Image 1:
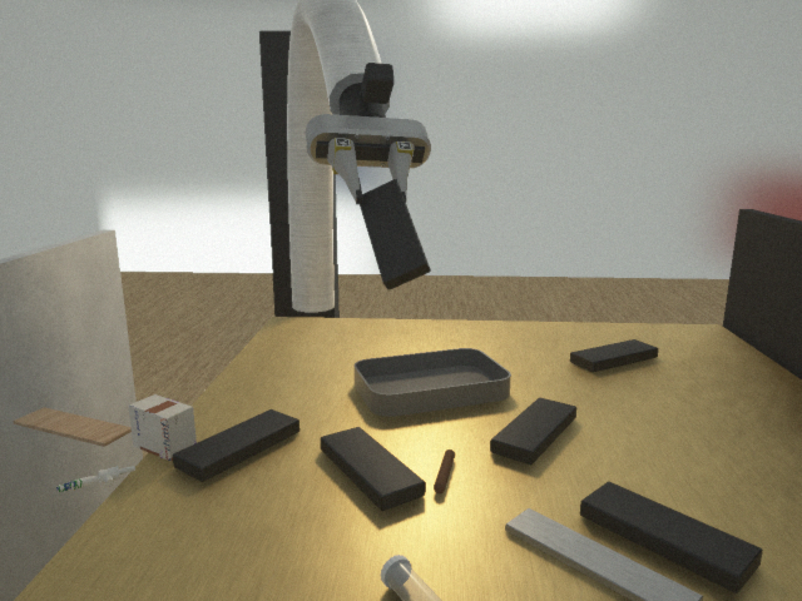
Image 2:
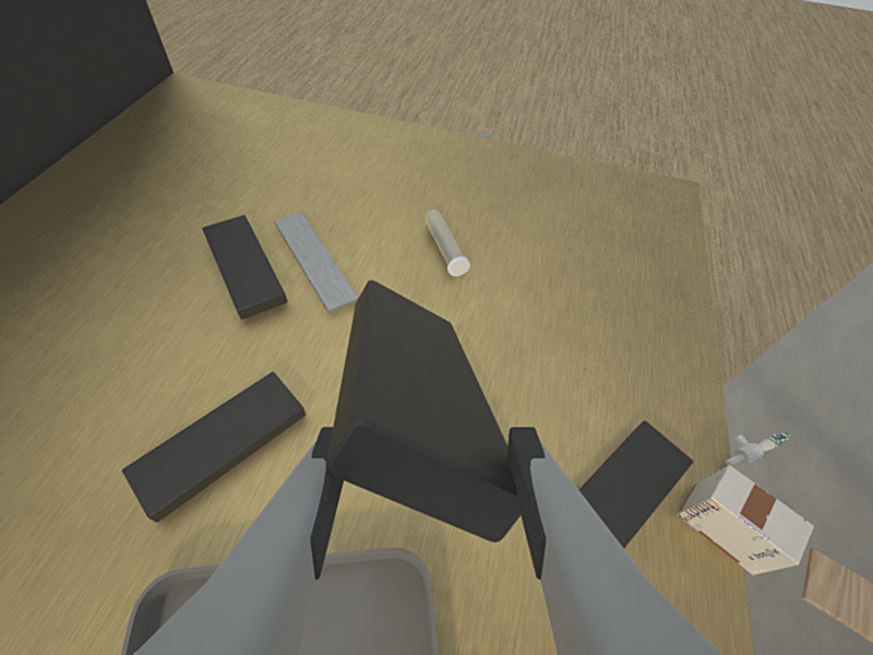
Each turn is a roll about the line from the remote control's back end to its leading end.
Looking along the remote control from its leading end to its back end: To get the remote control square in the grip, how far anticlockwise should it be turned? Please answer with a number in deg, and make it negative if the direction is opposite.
-31
